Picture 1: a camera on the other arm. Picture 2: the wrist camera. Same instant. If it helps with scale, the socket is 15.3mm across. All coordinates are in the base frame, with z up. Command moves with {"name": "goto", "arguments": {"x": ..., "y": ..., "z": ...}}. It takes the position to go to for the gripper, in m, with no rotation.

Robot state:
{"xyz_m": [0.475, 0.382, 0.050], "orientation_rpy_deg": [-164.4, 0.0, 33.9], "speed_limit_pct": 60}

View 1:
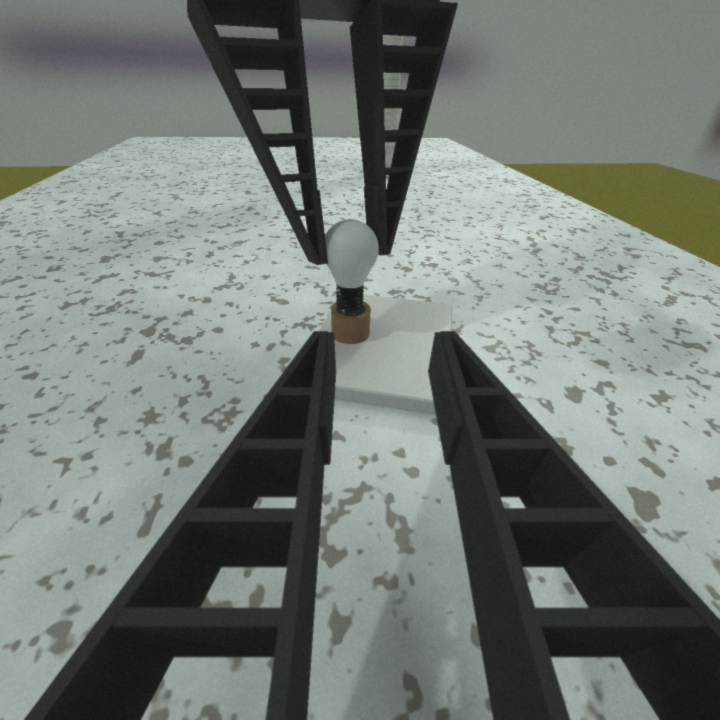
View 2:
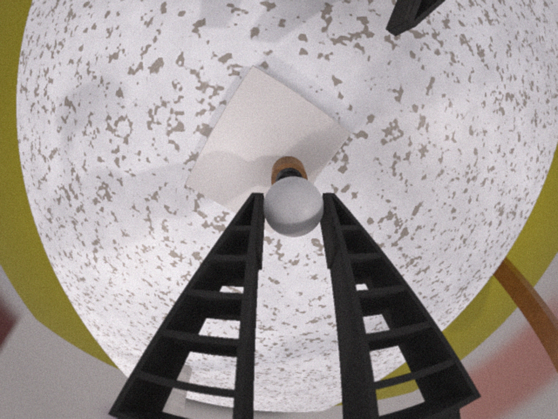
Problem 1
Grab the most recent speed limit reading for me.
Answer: 60%
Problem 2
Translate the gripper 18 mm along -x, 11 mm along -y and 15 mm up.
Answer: {"name": "goto", "arguments": {"x": 0.457, "y": 0.371, "z": 0.065}}
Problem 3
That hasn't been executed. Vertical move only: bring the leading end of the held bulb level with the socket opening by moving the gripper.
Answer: {"name": "goto", "arguments": {"x": 0.475, "y": 0.382, "z": 0.049}}
